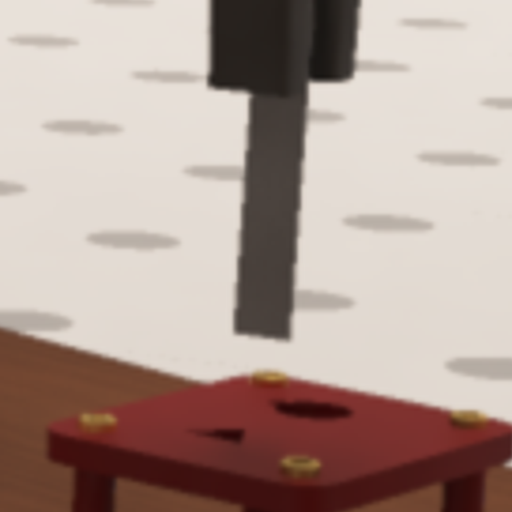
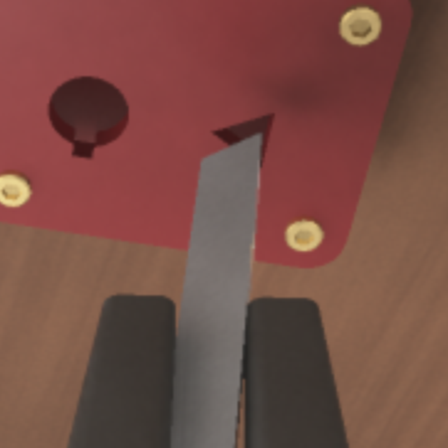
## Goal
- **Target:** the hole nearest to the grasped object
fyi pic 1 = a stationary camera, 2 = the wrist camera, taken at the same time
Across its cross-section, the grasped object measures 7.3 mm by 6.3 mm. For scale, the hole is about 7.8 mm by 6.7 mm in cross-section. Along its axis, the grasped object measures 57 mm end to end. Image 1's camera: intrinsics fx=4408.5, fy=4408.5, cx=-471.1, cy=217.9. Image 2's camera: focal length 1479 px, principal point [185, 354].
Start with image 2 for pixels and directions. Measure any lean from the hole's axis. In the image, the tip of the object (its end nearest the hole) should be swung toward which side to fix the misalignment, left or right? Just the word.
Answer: left

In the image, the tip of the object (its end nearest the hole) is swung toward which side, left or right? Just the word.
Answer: right

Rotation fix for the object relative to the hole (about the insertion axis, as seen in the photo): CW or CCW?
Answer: CW

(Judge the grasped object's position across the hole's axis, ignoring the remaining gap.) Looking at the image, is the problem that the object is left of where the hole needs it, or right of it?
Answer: It's left of it.

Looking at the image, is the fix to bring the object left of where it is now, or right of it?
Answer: The fix is to bring it right.

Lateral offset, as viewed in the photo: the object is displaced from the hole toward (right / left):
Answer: Left

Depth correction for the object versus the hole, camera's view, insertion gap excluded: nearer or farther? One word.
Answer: farther

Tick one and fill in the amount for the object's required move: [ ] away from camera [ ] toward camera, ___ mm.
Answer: Away from camera, 4.5 mm
